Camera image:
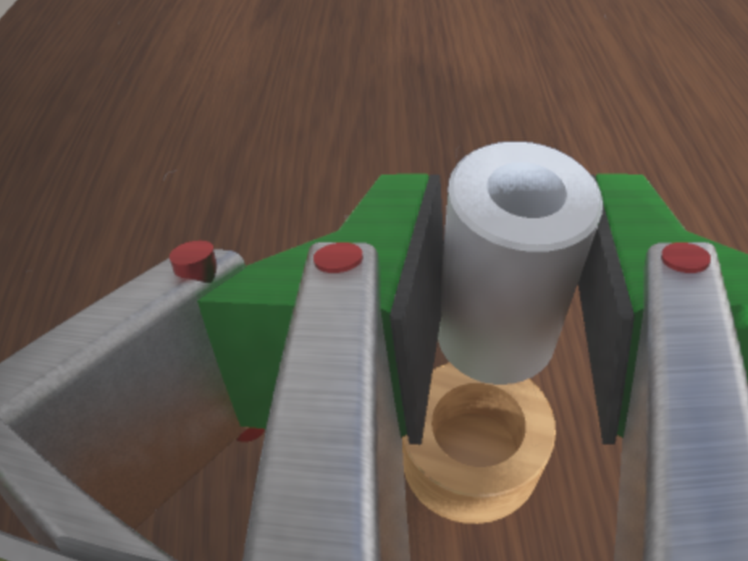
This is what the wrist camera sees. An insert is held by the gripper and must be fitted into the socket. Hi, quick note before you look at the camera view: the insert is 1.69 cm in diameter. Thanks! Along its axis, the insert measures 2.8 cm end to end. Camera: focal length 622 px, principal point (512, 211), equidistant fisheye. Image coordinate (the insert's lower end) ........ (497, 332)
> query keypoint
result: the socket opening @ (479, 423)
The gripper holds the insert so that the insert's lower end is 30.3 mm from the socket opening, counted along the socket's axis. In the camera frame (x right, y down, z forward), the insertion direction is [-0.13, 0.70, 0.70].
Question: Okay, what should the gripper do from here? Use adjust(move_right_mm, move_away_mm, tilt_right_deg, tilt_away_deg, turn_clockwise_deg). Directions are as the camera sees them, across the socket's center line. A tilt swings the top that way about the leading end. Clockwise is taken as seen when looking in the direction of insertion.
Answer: adjust(0.1, 0.0, 0, 0, 0)
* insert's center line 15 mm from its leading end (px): (511, 265)
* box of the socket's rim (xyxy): [431, 383, 525, 466]
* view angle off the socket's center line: 26°
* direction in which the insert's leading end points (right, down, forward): [-0.13, 0.70, 0.71]
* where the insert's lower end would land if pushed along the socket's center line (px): (478, 423)
